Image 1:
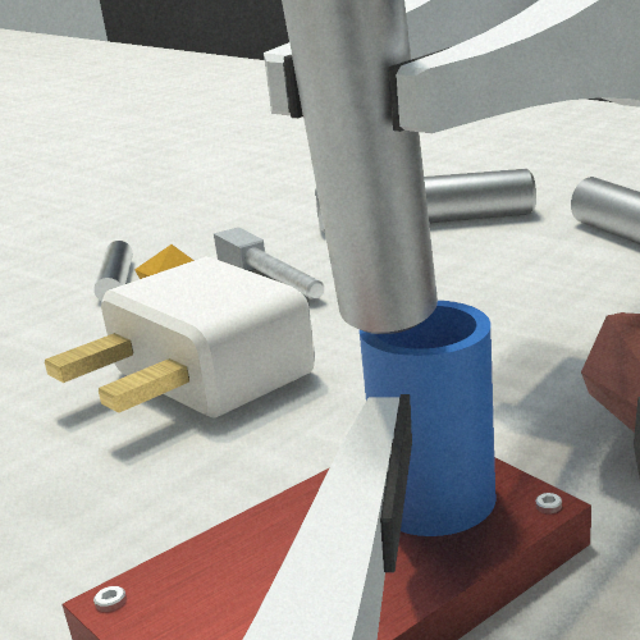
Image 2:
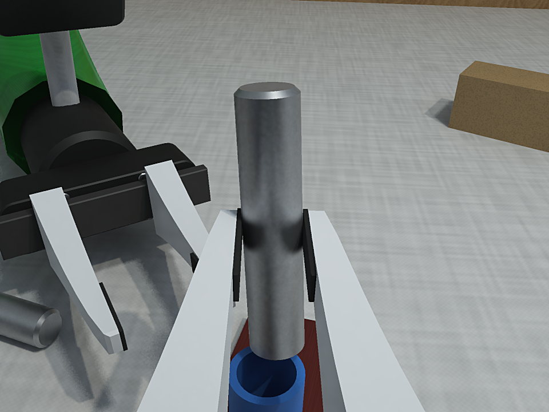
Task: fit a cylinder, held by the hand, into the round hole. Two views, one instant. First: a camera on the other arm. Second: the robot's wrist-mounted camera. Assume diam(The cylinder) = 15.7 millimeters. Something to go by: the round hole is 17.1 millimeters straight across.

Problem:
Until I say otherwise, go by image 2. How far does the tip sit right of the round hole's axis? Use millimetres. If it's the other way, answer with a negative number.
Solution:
+3

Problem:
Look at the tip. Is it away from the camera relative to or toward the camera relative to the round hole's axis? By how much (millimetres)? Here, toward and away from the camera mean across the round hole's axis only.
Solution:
Away, 6 mm

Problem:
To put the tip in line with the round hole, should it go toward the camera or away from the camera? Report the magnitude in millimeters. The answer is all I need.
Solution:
Toward, 6 mm

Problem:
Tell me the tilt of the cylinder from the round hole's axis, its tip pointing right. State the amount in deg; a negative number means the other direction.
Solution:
+4

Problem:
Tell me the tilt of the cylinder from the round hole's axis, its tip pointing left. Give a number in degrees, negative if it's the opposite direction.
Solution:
-4

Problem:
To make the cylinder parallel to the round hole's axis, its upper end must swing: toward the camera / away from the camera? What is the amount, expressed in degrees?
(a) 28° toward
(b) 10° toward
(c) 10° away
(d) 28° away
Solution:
b

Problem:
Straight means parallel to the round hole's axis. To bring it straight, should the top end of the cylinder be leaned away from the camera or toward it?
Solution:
Lean it 10 degrees toward the camera.
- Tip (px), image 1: (389, 310)
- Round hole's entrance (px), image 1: (425, 326)
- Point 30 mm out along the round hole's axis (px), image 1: (413, 146)
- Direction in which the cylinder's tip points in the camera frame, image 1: [0.04, 0.78, 0.63]
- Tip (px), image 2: (277, 346)
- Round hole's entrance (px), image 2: (266, 372)
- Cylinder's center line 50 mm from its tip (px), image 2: (270, 182)
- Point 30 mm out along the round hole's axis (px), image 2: (268, 291)
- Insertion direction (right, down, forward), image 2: [-0.02, 0.84, 0.54]
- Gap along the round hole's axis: 4 mm
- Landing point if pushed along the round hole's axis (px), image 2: (276, 356)
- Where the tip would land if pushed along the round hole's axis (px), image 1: (391, 335)

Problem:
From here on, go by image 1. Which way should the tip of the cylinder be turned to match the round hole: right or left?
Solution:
Left

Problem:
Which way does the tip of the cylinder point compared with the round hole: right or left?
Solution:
Right
